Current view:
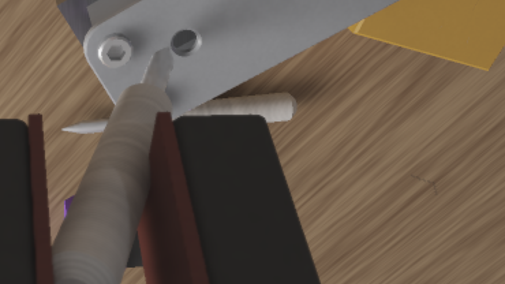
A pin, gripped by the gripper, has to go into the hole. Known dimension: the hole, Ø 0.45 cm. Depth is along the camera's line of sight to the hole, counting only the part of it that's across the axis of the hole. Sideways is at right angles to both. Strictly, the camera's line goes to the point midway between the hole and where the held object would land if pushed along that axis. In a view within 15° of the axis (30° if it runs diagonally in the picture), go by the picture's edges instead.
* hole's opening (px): (186, 42)
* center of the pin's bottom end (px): (167, 48)
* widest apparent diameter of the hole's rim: 26 px
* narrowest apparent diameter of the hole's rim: 22 px
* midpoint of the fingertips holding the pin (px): (92, 170)
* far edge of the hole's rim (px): (190, 52)
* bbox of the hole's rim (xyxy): [173, 30, 198, 53]
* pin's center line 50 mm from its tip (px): (113, 191)
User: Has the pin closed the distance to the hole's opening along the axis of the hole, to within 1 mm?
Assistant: yes
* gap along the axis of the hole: 0.3 mm
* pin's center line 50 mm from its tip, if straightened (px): (241, 206)
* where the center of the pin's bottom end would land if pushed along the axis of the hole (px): (166, 47)
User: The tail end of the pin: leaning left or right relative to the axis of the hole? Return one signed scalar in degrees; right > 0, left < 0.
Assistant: -15.9
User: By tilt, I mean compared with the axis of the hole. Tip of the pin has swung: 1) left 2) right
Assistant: 2
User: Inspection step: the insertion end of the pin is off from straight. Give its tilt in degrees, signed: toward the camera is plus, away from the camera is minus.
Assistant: -10.3°
